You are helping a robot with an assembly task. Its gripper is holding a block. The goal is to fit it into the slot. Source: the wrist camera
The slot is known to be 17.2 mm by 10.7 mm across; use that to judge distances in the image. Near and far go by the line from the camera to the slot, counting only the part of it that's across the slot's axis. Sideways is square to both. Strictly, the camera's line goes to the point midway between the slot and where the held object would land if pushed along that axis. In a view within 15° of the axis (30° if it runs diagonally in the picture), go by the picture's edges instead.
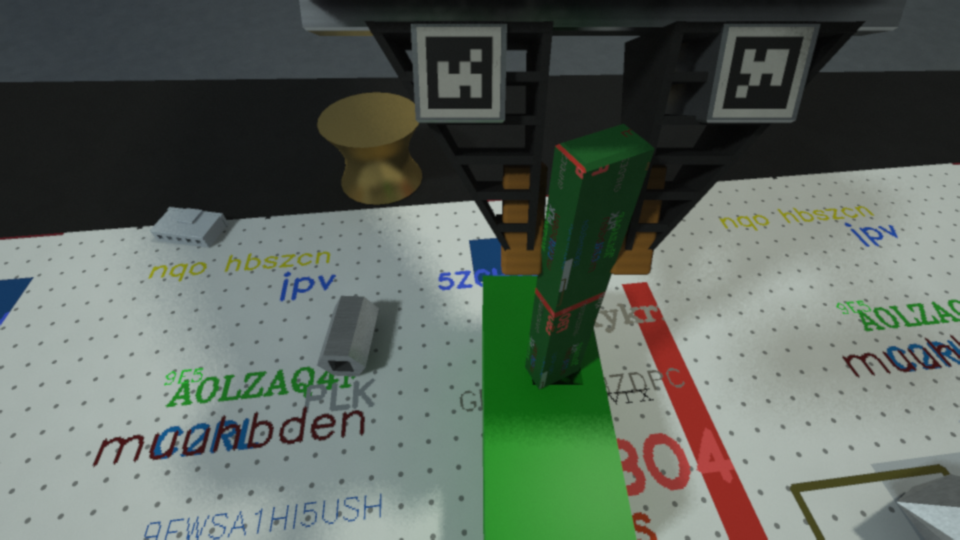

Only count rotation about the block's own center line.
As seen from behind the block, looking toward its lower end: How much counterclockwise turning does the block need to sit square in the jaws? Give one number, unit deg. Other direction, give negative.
-26
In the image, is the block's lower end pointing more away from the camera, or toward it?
away
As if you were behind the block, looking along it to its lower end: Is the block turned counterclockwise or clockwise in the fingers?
counterclockwise
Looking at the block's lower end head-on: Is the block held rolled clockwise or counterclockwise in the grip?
clockwise
